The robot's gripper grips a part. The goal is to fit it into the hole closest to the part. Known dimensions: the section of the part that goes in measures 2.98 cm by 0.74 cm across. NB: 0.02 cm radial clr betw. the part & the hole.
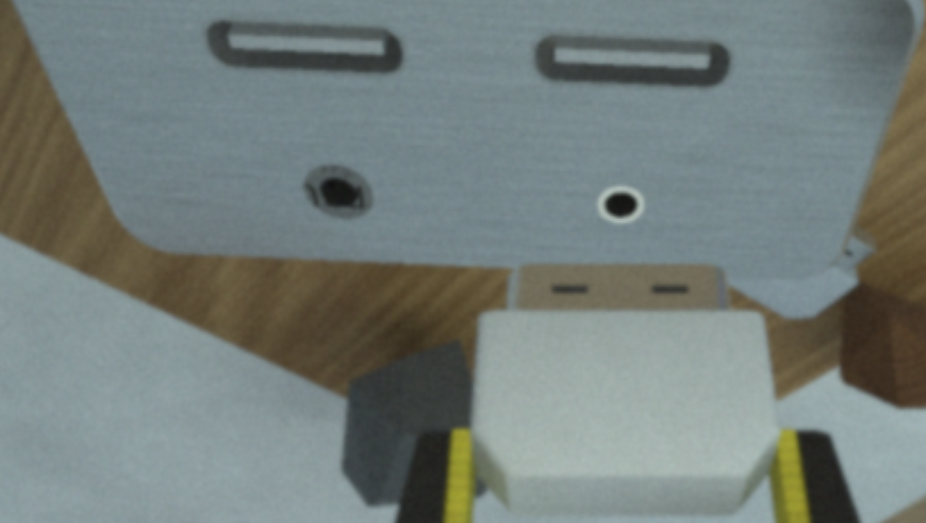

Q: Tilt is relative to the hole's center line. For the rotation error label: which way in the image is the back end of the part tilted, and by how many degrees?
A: Right, 2°
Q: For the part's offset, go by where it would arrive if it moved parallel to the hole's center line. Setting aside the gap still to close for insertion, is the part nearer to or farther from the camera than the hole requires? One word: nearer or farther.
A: farther
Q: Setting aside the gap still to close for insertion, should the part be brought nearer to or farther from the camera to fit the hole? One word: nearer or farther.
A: nearer
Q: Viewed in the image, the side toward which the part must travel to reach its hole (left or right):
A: Right
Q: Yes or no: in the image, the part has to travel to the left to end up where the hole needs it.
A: No
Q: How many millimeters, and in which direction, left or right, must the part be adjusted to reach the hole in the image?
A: 2 mm, right
